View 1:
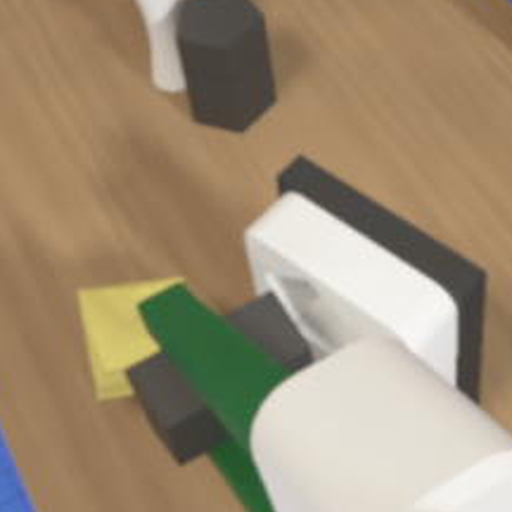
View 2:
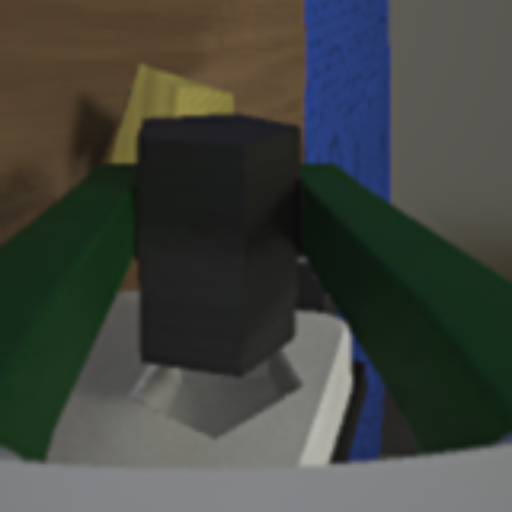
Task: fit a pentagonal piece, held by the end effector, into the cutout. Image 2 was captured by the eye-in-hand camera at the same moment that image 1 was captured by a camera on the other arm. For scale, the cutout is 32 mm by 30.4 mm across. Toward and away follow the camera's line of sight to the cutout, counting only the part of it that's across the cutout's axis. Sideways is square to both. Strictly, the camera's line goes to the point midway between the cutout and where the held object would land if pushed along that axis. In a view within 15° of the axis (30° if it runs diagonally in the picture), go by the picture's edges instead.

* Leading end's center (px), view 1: (289, 335)
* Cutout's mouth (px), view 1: (313, 317)
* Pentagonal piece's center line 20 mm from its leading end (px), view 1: (225, 371)
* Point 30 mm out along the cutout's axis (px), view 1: (238, 392)
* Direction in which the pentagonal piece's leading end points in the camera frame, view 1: [0.83, -0.46, 0.32]
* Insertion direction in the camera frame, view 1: [0.63, -0.66, 0.42]
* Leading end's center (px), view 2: (211, 340)
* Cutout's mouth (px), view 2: (216, 374)
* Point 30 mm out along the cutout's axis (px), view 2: (196, 258)
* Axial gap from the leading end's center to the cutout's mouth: 8 mm
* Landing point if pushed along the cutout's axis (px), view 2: (216, 369)
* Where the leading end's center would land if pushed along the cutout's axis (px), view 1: (309, 315)
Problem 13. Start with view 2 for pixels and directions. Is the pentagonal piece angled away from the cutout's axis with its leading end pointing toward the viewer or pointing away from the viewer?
Toward
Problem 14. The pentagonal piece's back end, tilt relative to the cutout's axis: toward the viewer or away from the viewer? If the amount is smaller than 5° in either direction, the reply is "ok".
Away
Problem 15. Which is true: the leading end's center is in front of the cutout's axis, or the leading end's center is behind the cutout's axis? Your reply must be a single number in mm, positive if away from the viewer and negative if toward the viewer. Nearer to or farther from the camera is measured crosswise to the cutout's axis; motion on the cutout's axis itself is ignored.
+1
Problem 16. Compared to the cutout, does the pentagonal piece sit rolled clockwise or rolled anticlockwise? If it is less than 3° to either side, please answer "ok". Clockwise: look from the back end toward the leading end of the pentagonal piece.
Anticlockwise
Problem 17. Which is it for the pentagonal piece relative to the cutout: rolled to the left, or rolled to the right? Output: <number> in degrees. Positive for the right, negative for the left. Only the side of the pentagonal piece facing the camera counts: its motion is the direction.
+22
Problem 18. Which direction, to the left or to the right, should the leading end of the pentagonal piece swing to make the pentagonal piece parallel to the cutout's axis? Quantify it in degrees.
Right, 9°
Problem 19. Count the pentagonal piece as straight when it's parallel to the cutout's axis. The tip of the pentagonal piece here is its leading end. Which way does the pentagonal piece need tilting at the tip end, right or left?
Right
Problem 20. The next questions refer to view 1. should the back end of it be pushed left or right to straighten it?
right
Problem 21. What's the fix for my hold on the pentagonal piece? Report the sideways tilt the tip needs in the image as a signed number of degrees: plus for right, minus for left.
-16°
